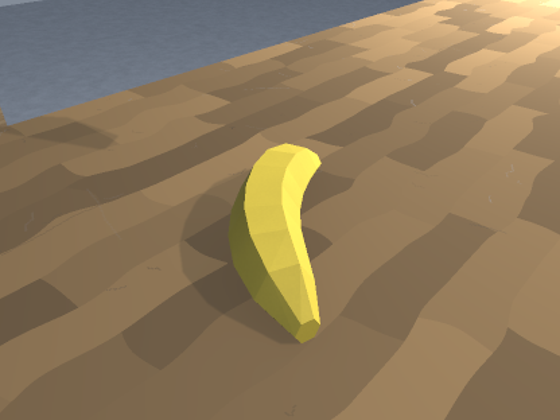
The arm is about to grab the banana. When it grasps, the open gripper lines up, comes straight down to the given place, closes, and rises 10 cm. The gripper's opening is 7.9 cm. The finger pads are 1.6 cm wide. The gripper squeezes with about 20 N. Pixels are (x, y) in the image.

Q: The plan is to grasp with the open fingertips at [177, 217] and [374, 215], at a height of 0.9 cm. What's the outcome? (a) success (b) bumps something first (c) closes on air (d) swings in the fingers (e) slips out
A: a
